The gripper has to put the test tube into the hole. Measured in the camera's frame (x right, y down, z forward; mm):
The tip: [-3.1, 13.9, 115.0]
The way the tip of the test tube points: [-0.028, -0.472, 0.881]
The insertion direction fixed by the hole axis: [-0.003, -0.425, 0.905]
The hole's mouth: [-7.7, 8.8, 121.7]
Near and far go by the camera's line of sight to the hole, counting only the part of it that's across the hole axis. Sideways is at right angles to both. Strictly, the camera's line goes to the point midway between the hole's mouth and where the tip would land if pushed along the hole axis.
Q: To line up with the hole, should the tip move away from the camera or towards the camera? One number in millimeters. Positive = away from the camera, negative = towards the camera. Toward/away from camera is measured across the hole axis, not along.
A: -1.4

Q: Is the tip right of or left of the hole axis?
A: right

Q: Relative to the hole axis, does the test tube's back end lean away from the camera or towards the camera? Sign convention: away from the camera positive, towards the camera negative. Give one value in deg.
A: +2.9

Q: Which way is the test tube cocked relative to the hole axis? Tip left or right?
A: left
